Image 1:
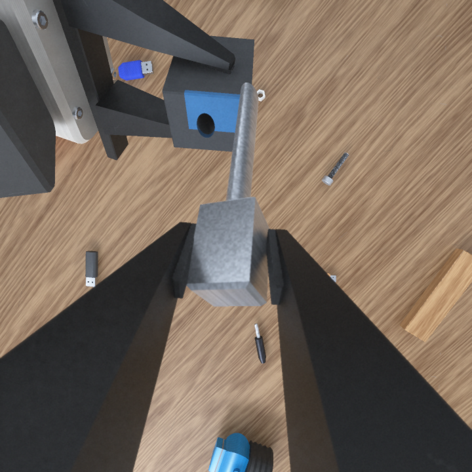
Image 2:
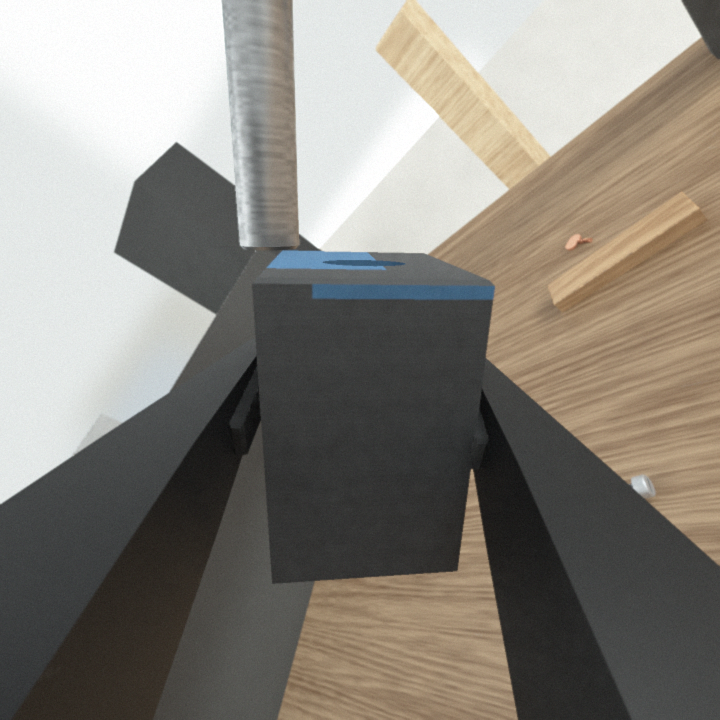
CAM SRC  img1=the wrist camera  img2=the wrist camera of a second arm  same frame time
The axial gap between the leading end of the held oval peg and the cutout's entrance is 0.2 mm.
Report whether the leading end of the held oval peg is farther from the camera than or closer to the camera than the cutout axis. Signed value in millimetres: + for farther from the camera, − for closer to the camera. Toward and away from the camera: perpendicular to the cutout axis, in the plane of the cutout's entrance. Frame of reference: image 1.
-14.9
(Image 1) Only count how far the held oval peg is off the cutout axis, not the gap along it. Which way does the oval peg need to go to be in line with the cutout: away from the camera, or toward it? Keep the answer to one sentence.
It needs to go away from the camera.
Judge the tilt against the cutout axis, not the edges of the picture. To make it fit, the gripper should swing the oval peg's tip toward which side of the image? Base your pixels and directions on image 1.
Left
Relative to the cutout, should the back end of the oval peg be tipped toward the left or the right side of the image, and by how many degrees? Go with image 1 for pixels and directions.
Toward the right side, 2 degrees
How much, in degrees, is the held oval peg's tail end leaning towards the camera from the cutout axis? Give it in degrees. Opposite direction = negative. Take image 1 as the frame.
0
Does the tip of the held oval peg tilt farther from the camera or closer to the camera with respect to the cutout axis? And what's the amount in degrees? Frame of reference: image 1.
0°
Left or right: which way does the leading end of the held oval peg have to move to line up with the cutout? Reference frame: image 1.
Left
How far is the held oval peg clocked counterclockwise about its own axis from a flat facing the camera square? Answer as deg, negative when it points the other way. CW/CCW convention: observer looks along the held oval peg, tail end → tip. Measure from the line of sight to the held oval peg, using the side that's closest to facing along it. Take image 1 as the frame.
23
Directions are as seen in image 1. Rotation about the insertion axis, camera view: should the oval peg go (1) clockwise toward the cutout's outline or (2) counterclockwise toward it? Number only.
1
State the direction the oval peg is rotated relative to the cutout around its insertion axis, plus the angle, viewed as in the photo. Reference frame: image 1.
counterclockwise, 22°
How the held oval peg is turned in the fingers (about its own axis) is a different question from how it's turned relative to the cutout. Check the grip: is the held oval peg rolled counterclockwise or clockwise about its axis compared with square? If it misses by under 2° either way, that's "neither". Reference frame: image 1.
Counterclockwise
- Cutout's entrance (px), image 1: (205, 126)
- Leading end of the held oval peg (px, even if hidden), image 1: (249, 95)
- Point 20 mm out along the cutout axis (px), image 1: (198, 166)
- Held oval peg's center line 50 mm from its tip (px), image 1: (235, 226)
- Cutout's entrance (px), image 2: (364, 262)
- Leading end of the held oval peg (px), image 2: (270, 248)
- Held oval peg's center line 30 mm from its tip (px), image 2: (258, 12)
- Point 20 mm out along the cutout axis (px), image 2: (369, 78)
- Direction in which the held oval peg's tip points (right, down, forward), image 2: [-0.03, 0.93, 0.37]
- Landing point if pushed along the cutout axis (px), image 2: (270, 250)
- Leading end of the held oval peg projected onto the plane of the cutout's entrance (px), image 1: (249, 94)
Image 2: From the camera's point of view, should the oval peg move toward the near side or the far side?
Toward the near side.
